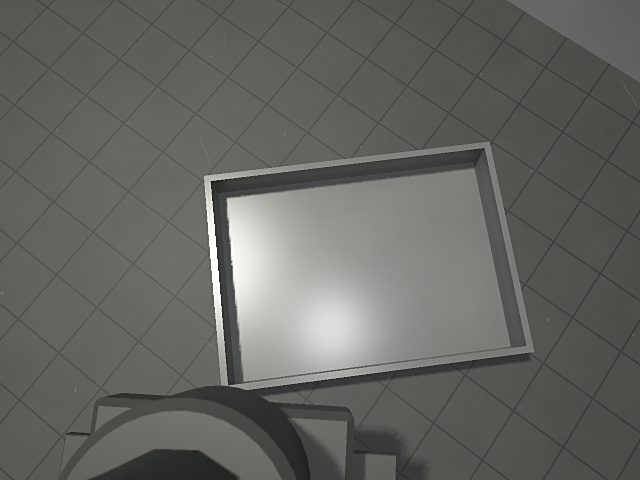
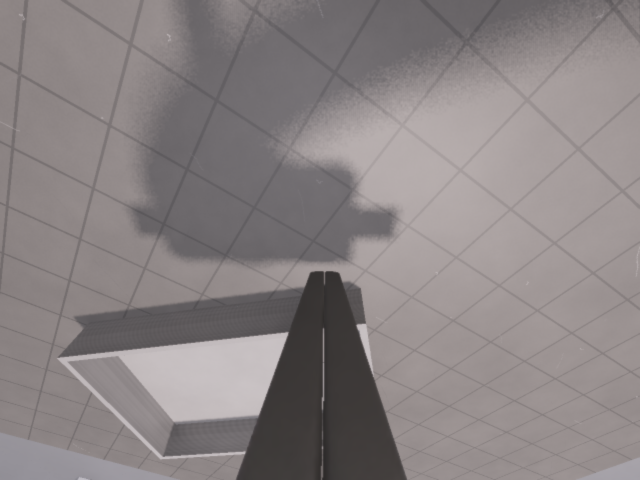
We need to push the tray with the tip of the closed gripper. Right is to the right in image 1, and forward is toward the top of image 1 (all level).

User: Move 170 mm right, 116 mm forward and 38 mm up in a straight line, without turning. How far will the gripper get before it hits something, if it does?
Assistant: About 42 mm
